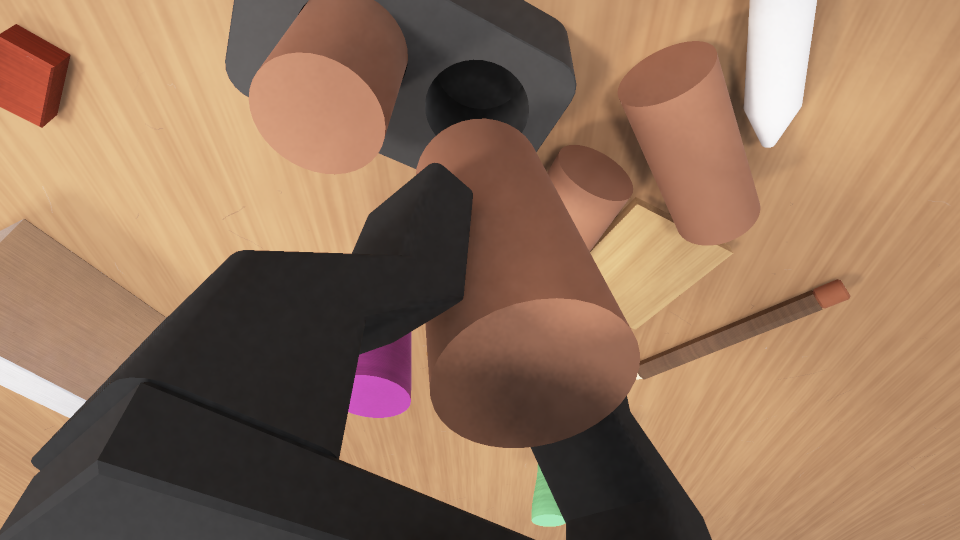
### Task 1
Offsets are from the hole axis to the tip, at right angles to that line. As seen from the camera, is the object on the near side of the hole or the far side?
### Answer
near
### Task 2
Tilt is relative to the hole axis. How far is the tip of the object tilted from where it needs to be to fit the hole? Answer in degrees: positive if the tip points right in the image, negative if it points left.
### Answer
-9°
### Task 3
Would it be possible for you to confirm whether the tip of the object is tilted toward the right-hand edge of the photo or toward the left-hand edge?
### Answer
It is tilted toward the left-hand edge.
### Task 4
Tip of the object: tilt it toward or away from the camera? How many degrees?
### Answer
Toward, 11°
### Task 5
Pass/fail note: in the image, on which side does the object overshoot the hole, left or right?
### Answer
Right
